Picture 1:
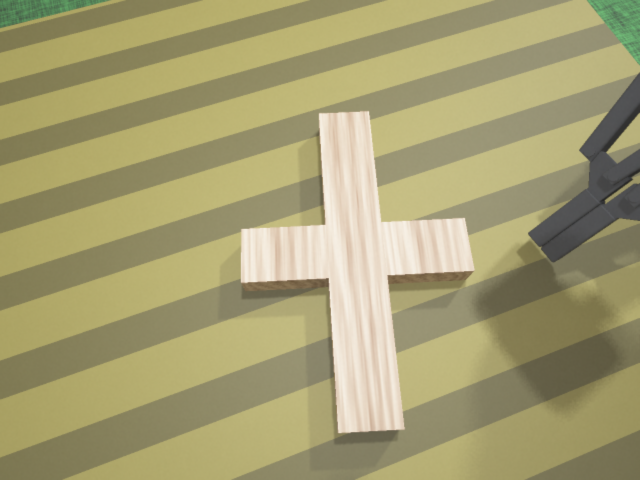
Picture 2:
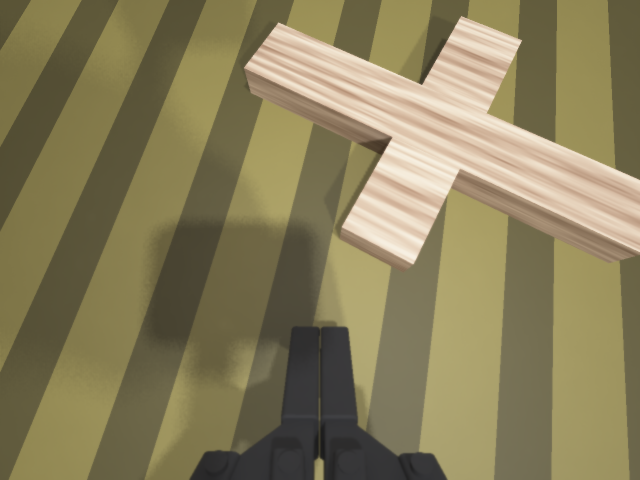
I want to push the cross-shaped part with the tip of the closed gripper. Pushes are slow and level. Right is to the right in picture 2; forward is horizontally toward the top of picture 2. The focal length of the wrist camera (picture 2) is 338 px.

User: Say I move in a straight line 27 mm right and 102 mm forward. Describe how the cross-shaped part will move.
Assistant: It slides, and turns clockwise by about 35° (seen from above).

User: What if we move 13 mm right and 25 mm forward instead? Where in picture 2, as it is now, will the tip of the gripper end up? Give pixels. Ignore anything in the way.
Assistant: (355, 274)

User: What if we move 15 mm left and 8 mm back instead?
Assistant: (275, 371)

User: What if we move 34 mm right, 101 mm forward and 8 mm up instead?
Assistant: (403, 84)

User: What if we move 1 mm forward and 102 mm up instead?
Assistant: (319, 353)
